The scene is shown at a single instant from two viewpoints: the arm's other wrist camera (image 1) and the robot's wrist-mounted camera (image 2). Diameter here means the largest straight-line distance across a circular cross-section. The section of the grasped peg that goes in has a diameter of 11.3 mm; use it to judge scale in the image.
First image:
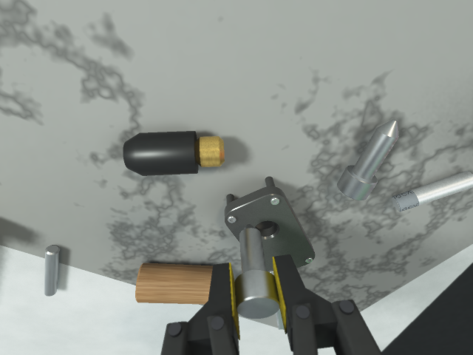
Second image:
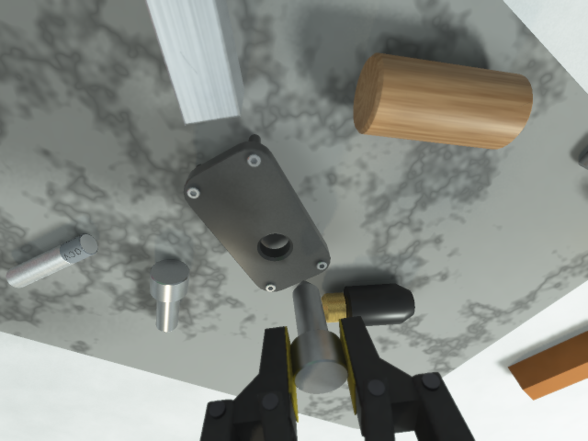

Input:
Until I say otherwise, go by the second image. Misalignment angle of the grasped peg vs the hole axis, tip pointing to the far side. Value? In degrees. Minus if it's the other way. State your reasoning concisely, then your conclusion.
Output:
If it were straight, the grasped peg would be seen about 45° from end-on
It's seen about 43° from end-on
Its tail end leans 45 - 43 = 2° to the near side, so its tip points to the far side
Answer: 2
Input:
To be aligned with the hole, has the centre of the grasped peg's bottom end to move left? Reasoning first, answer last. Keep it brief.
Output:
Tip at (303, 282), hole at (275, 247)
Gap along the axis ≈ 8.6 mm
Pushed straight in, it lands at (301, 269)
Its miss has a component of 24.3 px right
Scale that way ≈ 2.26 px/mm
Offset = 24.3 / 2.26 = 10.8 mm
Answer: yes
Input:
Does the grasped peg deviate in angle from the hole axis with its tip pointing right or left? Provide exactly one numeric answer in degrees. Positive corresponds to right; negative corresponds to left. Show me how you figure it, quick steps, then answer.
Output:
Tip at (303, 282)
30 mm back along its center line: (314, 339)
If it were straight, that would be at (312, 341)
The difference has a component of 2.0 px right
At about 2.77 px/mm, that's 2.0 / 2.77 = 0.7 mm
Its tail end leans asin(0.7 / 30) = 1° that way, so its tip points left
Answer: -1
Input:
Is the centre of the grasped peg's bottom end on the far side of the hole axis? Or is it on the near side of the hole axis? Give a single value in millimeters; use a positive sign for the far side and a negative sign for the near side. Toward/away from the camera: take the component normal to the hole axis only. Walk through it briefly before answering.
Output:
The second image: tip at (303, 282), hole at (275, 247)
The first image: tip at (249, 225), hole at (266, 230)
Let g be the gap along the axis, d the offset away from the second image's camera, and s the offset to the right in the second image
s ≈ 10.8 mm
In the second image it looks 15.9 mm out along the axis: 0.62 g + 0.78 d - 0.05 s = 15.9
In the first image it looks -4.2 mm out along the axis: 0.74 g - 0.67 d - 0.1 s = -4.2
Solving: g = 8.6 mm, d = 14.2 mm
Answer: 14.2
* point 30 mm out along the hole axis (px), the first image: (275, 274)
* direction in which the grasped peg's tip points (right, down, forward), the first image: [-0.03, -0.61, 0.79]
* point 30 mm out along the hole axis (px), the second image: (278, 299)
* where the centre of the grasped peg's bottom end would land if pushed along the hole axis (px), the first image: (247, 214)
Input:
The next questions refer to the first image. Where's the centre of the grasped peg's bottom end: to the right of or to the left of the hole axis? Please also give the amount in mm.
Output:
left, 9.2 mm
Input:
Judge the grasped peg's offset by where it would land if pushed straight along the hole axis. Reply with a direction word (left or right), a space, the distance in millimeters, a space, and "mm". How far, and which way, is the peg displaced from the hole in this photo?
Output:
left 9.2 mm
